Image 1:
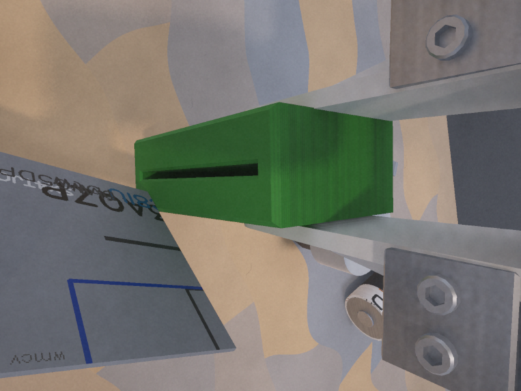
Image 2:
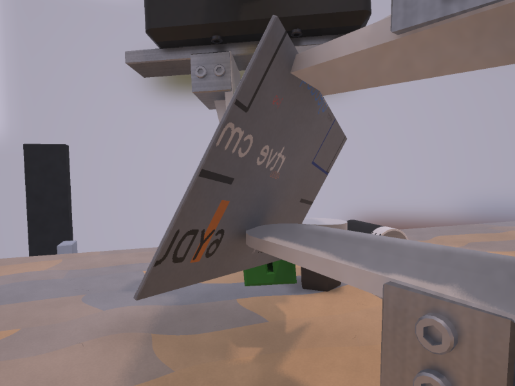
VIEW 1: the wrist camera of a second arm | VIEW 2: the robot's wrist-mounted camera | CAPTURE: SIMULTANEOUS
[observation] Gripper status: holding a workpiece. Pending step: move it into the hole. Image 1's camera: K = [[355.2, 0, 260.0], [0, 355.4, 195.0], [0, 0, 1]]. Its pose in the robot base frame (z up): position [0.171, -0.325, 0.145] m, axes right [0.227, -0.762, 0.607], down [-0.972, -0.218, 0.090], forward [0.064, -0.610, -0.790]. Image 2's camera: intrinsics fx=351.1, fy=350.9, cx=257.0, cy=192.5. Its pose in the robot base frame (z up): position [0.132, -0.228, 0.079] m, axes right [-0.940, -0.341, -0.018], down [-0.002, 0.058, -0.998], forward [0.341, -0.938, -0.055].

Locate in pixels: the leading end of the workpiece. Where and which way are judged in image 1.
(182, 255)
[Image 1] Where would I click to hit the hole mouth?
(183, 173)
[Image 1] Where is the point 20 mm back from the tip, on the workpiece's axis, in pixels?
(100, 243)
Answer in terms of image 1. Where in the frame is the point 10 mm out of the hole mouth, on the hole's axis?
(142, 173)
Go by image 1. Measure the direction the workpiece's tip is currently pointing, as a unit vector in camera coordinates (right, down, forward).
[0.66, 0.23, 0.72]
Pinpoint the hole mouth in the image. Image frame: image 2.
(264, 204)
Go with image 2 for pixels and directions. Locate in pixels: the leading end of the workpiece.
(313, 199)
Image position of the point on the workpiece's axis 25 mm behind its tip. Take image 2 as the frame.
(296, 194)
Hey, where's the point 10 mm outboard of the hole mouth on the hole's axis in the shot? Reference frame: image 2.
(263, 206)
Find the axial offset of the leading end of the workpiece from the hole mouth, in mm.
1.2
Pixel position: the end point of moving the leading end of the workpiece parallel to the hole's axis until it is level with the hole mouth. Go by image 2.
(313, 199)
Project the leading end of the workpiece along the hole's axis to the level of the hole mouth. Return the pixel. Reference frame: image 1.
(187, 254)
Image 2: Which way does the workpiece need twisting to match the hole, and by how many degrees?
Counterclockwise, 32.6°
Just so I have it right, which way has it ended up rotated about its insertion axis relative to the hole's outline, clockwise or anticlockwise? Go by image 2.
Clockwise
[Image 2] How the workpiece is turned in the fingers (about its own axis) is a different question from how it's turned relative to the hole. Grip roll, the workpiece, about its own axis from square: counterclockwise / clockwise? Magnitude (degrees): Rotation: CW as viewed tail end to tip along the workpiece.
25.6° clockwise
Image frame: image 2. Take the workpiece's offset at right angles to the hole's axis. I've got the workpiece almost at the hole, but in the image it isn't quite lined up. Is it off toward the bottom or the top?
top
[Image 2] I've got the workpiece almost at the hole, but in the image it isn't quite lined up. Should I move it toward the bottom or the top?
bottom
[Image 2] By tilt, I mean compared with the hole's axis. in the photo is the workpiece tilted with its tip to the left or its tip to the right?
right
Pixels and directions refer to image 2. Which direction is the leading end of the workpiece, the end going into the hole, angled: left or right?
right
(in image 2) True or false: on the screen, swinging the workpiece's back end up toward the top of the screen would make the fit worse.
True
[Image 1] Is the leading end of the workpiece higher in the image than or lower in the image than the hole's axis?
lower
